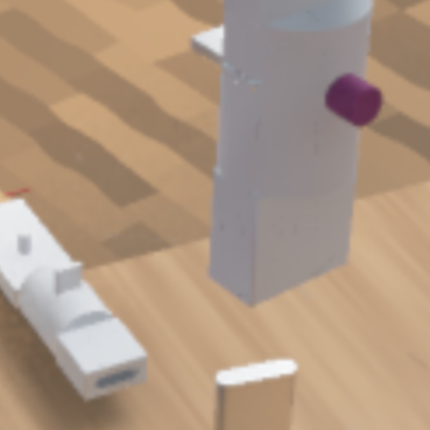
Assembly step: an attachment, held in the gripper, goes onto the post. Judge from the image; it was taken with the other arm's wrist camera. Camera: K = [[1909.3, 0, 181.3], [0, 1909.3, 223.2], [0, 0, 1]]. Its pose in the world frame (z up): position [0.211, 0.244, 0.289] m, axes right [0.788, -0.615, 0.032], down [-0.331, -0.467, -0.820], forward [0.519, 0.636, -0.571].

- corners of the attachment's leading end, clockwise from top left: [206, 277], [304, 233], [349, 264], [250, 310]
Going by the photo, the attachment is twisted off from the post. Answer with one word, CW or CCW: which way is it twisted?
CCW
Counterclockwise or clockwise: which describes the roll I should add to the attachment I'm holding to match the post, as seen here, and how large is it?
Clockwise, 20°.
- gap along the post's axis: 14 mm
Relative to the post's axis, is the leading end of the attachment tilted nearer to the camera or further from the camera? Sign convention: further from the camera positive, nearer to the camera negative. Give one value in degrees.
-1
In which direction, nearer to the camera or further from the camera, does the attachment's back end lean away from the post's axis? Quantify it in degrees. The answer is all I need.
further, 1 degree
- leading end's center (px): [278, 270]
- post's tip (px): [256, 372]
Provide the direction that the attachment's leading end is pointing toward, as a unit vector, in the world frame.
[-0.02, -0.02, -1.00]
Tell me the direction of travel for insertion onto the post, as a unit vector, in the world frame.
[0.00, 0.00, -1.00]
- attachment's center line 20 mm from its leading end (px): [290, 113]
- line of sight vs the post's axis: 51 degrees
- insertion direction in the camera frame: [-0.03, 0.82, 0.57]
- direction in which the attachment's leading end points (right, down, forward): [-0.03, 0.83, 0.55]
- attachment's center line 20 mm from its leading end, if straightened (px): [290, 115]
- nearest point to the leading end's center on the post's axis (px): [263, 273]
